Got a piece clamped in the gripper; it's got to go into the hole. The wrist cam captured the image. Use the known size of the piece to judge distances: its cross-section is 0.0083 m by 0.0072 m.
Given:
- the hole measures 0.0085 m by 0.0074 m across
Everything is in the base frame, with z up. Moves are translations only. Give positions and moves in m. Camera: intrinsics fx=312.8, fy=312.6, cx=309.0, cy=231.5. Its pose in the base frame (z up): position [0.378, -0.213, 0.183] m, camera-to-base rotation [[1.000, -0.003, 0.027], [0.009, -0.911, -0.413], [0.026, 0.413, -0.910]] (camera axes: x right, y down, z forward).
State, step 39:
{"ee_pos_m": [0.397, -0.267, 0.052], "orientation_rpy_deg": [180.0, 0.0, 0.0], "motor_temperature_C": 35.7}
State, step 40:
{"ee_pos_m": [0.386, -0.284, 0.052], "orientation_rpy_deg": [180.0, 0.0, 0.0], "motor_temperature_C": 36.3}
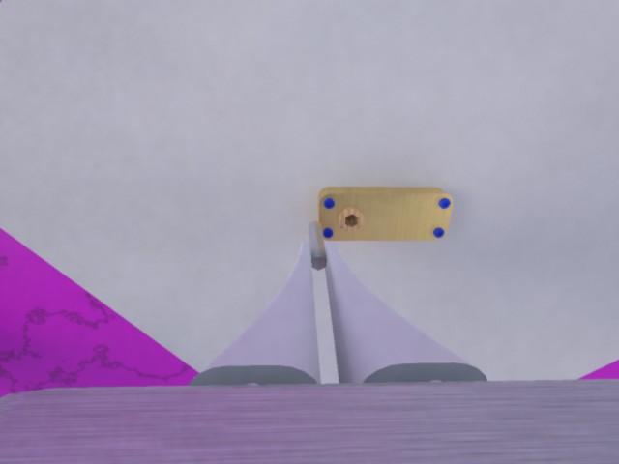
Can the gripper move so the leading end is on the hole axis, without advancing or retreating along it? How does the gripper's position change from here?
[0.021, 0.003, 0.000]
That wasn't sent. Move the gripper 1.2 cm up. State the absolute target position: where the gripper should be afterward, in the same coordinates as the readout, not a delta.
[0.386, -0.284, 0.064]
